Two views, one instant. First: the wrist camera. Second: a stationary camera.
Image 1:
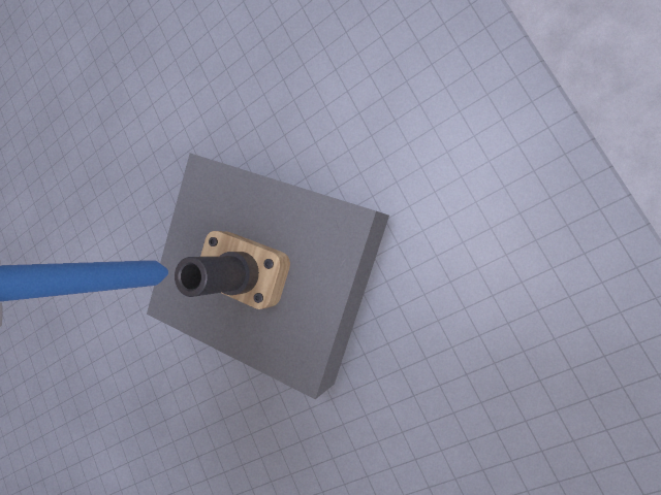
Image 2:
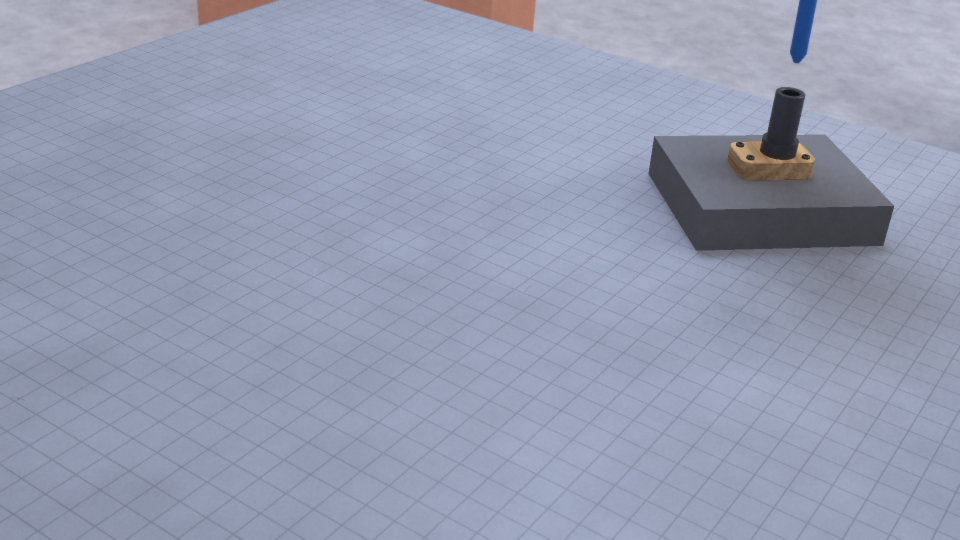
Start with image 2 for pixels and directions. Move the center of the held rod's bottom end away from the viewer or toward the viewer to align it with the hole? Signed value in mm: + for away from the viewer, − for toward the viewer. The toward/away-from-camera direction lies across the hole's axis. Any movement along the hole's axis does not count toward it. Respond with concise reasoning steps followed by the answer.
Image 2: tip at (796, 62), hole at (790, 92)
Image 1: tip at (164, 272), hole at (189, 276)
Let g be the gap along the axis, d the offset away from image 2's camera, and s the offset to the right in image 2
s ≈ -0.3 mm
In image 2 it looks 16.0 mm out along the axis: 0.94 g + 0.35 d = 16.0
In image 1 it looks 8.3 mm out along the axis: 0.64 g - 0.59 d - 0.49 s = 8.3
Solving: g = 15.8 mm, d = 3.3 mm
Answer: -3.3
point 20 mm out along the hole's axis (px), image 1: (151, 280)
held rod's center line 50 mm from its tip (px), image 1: (15, 282)
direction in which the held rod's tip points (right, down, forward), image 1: [0.40, 0.00, 0.92]
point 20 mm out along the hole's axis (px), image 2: (798, 57)
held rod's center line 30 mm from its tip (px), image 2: (806, 8)
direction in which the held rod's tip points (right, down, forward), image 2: [-0.04, 0.84, 0.53]
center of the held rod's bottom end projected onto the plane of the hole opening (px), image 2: (790, 89)
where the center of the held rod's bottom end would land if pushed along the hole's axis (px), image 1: (194, 270)
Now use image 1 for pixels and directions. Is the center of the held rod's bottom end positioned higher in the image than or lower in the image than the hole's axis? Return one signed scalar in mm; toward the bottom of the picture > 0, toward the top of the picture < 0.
-2.5
